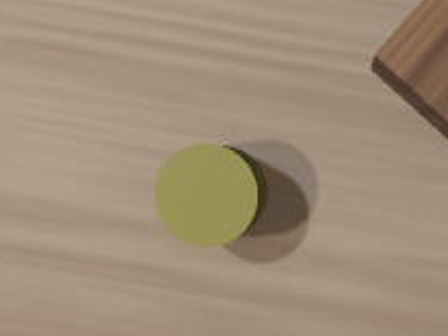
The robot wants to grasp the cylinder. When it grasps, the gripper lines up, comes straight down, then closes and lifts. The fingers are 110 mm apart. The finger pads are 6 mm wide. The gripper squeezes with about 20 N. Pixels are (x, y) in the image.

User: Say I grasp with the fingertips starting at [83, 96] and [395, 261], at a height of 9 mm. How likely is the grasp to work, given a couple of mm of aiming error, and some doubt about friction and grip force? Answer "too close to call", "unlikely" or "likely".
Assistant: too close to call
